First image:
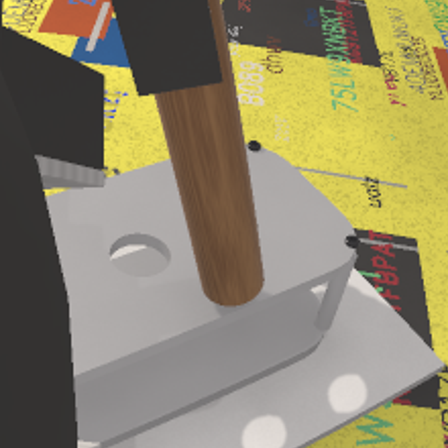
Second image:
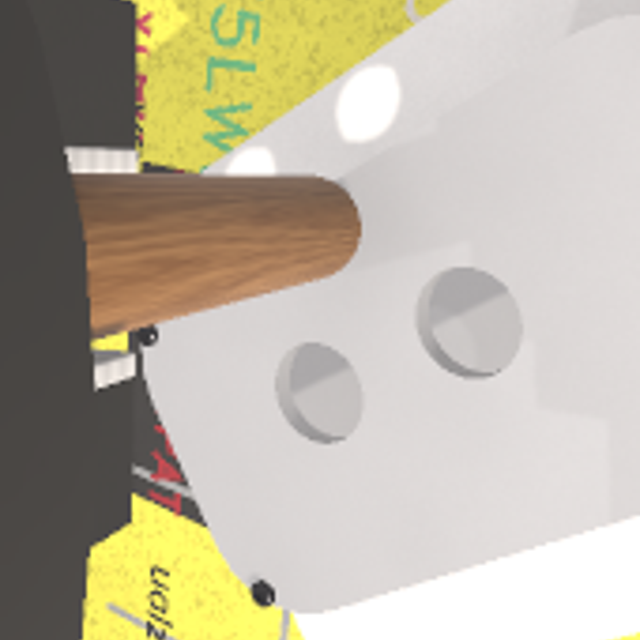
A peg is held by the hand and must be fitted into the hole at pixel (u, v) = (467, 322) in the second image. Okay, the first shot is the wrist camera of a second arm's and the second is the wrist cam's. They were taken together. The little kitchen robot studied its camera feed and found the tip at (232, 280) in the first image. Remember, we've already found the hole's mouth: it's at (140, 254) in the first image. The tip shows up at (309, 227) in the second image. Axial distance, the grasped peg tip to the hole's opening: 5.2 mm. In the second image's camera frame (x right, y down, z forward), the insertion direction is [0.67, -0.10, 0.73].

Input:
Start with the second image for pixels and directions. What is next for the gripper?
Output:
Tilt the peg's tail end 17.2° to the far side, pivoting on its tip. Shift the peg 18.8 mm toward the bottom of the picture and 15.7 mm to the near side. Then guide it straight in.
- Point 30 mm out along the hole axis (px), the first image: (150, 158)
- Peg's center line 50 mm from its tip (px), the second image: (172, 245)
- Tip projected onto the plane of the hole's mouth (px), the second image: (328, 223)
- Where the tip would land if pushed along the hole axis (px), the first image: (229, 295)
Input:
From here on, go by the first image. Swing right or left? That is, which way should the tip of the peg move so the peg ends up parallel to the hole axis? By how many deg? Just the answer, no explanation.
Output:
Left, 14.9°
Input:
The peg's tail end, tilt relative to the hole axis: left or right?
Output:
Left
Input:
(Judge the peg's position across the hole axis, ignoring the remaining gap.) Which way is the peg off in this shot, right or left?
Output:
It's off to the right.
